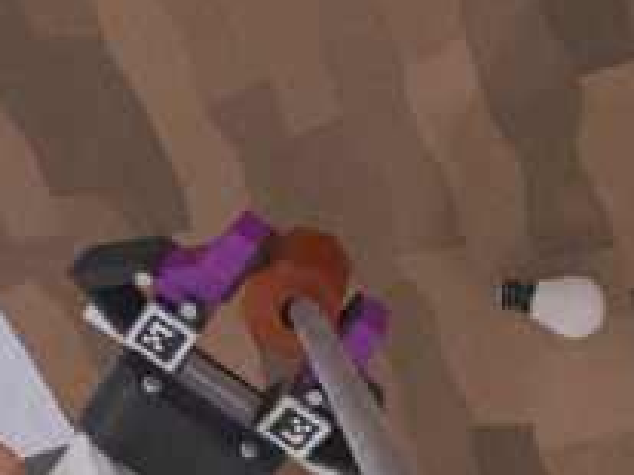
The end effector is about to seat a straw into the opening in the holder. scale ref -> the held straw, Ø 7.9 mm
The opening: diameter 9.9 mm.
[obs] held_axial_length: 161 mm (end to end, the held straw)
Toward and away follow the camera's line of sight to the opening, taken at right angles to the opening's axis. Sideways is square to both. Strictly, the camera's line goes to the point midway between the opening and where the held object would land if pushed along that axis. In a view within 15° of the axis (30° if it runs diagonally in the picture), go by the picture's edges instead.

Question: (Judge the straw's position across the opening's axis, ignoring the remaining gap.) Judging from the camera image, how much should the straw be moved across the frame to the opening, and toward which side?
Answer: 1.4 mm toward the left
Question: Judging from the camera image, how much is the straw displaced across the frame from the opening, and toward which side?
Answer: 1.4 mm toward the right
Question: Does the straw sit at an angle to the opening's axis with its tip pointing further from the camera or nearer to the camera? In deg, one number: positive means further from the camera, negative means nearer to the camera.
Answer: 14
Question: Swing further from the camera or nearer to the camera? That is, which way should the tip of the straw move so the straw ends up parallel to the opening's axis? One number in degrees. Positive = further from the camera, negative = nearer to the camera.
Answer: -14
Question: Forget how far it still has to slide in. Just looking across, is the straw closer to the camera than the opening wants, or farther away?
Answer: closer
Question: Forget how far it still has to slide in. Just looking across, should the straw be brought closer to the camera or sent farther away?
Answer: farther away
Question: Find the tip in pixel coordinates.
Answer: (304, 311)
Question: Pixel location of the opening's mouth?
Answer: (297, 314)
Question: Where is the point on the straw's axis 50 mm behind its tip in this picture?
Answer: (329, 359)
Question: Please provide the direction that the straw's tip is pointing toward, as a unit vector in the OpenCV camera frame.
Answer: [-0.23, -0.16, 0.96]
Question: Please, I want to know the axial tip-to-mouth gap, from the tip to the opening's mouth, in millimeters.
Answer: 1.7 mm
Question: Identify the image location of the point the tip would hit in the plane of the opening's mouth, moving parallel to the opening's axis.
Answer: (304, 309)
